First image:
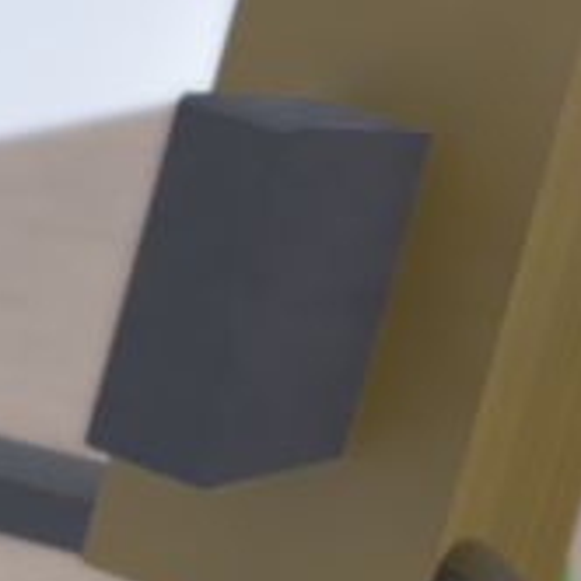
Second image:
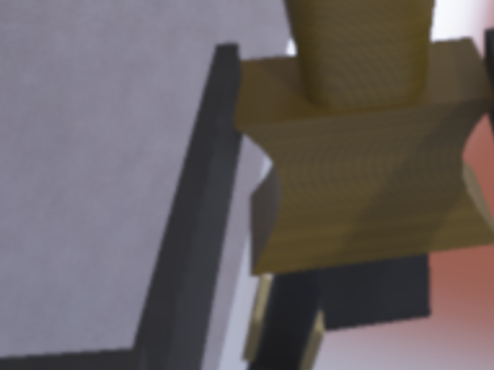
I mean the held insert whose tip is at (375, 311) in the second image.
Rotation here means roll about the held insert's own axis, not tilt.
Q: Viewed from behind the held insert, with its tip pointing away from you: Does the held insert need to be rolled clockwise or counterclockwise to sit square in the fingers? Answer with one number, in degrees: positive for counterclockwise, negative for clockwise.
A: -6
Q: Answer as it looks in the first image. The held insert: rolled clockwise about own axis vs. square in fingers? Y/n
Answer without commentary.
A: yes
